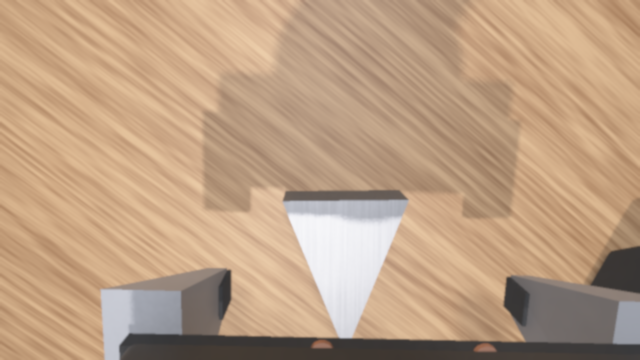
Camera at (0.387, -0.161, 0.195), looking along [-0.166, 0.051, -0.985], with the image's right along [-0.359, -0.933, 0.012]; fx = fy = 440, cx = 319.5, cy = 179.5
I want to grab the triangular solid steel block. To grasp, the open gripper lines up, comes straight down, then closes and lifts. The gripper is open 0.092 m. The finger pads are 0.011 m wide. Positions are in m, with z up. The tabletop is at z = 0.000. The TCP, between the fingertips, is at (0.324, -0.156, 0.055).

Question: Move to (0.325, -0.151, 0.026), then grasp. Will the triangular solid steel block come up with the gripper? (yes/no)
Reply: no

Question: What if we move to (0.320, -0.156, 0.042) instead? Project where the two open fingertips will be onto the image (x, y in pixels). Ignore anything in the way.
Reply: (242, 279) and (492, 285)

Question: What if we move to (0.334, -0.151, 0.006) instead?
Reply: (234, 222) and (441, 228)
